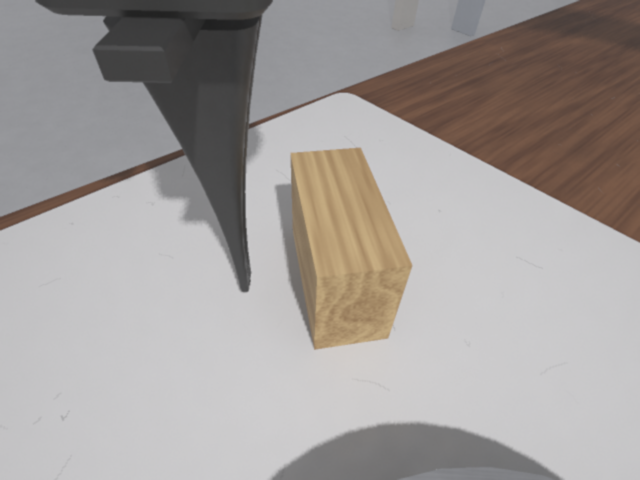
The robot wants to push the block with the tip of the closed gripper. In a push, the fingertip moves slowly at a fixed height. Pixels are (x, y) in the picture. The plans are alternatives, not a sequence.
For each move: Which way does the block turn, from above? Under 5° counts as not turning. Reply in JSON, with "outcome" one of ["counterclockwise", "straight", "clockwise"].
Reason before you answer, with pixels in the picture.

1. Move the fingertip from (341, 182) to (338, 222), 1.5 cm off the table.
Center of mass: (338, 244)
The line of the push goes through the center of mass.
That leaves almost no lever to turn it.
Answer: {"outcome": "straight"}

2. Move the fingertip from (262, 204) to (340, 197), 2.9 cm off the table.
Center of mass: (338, 244)
Looking along the push, its line passes 3.2 cm left of the center of mass.
Pushing on the left turns it clockwise.
Answer: {"outcome": "clockwise"}

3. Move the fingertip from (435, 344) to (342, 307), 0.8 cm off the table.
Center of mass: (338, 244)
Looking along the push, its line passes 2.0 cm left of the center of mass.
Pushing on the left turns it clockwise.
Answer: {"outcome": "clockwise"}
